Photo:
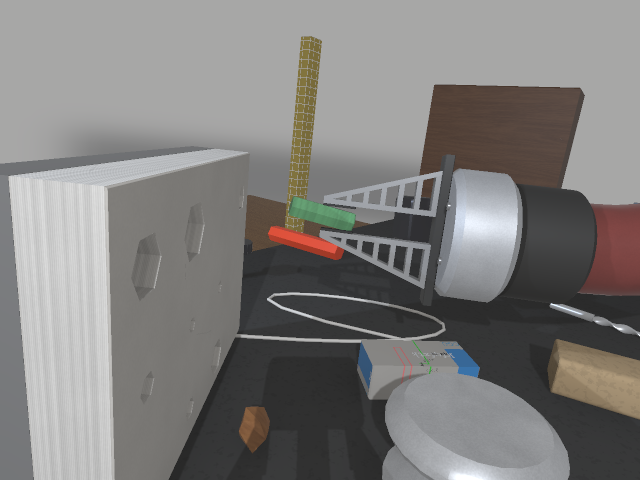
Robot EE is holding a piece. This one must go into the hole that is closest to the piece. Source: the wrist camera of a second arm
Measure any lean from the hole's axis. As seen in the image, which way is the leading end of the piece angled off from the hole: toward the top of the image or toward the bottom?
top
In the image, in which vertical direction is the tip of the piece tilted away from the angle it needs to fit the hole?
Up
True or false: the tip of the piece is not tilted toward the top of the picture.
False
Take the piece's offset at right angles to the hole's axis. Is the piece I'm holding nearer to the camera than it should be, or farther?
It's farther than it should be.
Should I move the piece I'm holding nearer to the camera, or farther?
I should move it nearer.
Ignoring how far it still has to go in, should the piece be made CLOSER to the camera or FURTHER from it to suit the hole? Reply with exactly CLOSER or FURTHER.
CLOSER
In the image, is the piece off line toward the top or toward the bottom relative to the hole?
Toward the bottom
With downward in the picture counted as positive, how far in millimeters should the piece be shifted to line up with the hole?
-1.4 mm
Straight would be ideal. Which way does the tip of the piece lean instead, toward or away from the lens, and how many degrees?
Toward the lens, 11°
